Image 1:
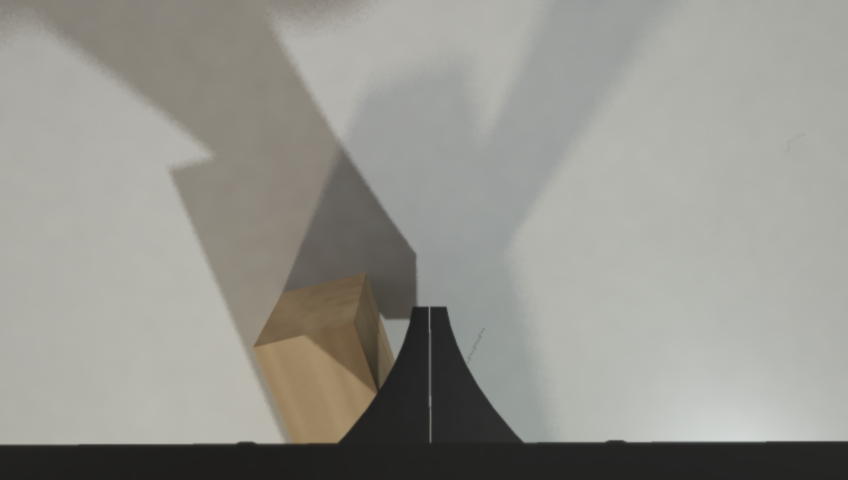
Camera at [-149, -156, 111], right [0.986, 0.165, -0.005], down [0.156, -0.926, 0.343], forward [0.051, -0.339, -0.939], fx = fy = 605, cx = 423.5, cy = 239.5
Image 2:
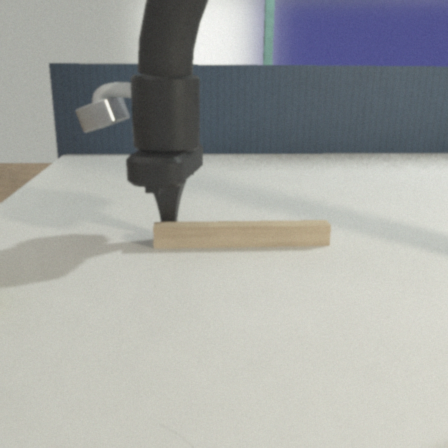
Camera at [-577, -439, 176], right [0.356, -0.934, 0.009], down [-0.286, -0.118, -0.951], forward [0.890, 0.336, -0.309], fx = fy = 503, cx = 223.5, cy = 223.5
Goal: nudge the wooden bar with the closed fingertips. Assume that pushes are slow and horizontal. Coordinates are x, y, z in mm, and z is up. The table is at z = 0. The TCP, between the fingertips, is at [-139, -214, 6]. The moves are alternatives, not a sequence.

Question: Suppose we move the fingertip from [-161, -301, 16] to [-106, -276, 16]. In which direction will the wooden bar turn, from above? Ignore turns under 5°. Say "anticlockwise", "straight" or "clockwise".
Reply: clockwise

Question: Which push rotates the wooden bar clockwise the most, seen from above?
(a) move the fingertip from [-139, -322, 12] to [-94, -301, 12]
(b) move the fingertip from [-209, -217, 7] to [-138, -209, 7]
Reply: (b)

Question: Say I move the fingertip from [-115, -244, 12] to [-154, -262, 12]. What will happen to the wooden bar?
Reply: It slides, and turns counterclockwise by about 20° (seen from above).

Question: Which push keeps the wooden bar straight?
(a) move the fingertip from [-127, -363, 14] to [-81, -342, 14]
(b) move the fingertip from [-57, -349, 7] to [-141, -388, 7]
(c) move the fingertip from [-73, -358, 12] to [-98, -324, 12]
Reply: (c)

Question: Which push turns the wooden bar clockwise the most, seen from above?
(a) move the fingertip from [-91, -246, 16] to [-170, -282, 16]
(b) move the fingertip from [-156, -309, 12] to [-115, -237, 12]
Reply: (b)

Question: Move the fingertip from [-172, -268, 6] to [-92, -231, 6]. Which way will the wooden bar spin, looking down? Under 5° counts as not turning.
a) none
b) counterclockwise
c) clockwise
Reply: c

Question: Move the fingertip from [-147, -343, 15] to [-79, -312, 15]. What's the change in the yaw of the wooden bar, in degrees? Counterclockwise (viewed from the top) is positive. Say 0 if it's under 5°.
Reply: 28
